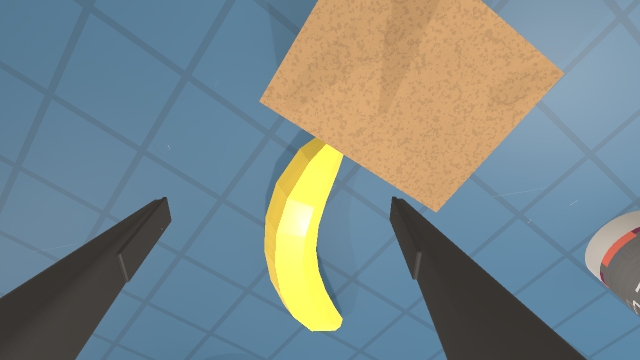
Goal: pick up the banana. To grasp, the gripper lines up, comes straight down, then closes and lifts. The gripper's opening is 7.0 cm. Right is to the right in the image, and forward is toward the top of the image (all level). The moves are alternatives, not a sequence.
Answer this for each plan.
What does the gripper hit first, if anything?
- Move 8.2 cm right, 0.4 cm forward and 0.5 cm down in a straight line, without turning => Nothing
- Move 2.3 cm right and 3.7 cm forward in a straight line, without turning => Nothing
